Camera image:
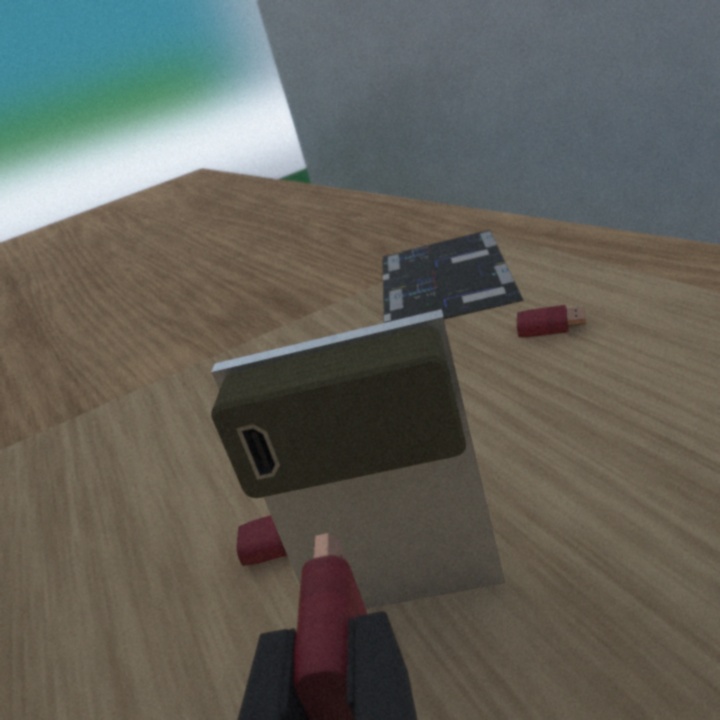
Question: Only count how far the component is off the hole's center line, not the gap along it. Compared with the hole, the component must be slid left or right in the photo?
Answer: Left
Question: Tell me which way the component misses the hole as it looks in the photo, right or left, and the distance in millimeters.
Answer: Right, 20.9 millimeters
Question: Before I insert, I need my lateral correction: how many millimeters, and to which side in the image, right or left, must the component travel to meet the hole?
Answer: 20.9 mm, left
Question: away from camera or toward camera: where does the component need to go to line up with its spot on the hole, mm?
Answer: away from camera, 6.1 mm
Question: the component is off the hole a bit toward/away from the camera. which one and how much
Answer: toward, 6.1 mm
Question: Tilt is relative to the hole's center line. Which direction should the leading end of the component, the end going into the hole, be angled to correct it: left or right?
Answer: right
